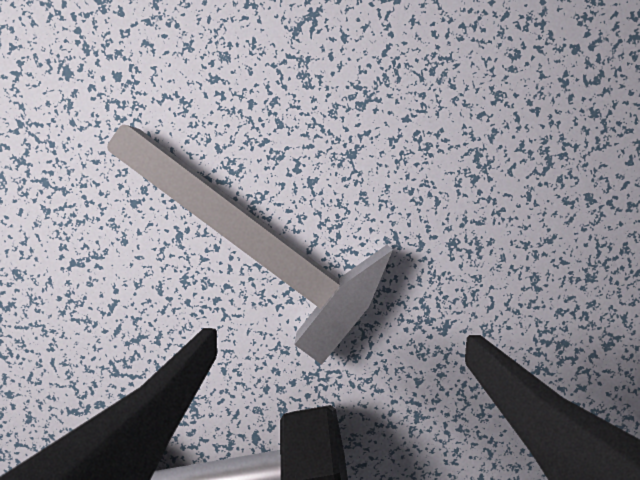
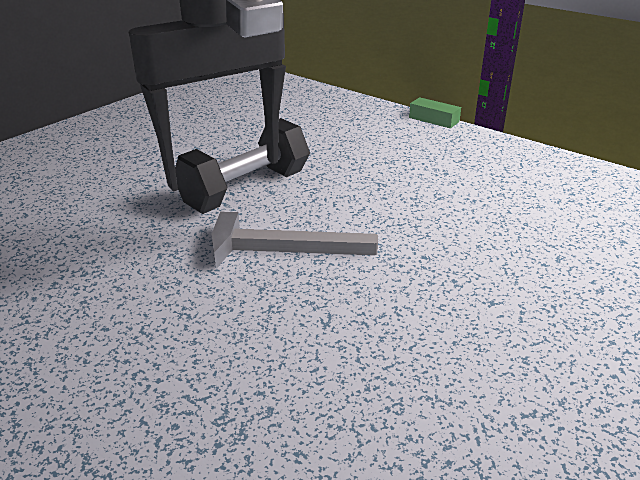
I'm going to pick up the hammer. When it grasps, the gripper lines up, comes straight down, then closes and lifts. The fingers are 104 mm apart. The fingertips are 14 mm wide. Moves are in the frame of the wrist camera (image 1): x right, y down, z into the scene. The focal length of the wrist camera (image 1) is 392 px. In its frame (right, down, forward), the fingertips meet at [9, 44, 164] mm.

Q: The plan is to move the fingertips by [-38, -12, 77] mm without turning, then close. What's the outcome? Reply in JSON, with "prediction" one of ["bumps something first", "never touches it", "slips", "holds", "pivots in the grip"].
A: {"prediction": "bumps something first"}
